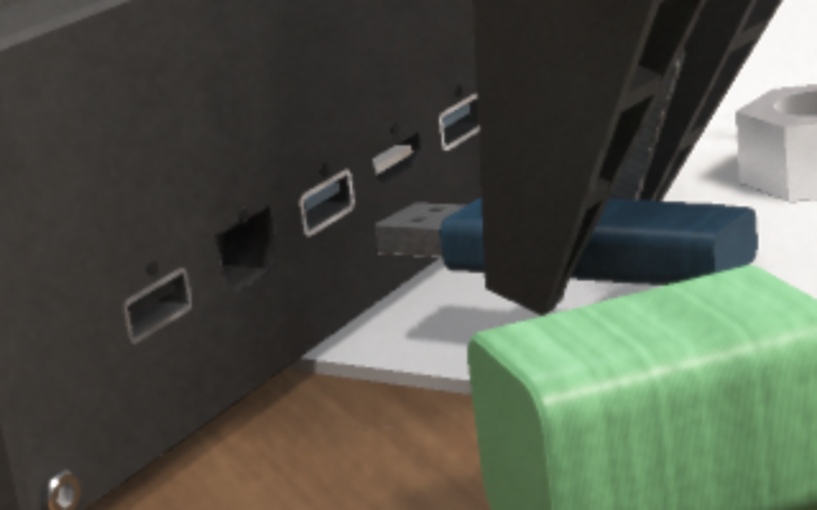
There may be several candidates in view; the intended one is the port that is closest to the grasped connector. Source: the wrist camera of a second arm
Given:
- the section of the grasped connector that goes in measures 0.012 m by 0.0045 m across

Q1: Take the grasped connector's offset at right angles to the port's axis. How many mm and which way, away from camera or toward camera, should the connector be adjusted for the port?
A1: 1.1 mm toward the camera.

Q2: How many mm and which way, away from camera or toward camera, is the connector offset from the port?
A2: 1.1 mm away from the camera.

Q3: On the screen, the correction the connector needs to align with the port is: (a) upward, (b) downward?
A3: (a) upward
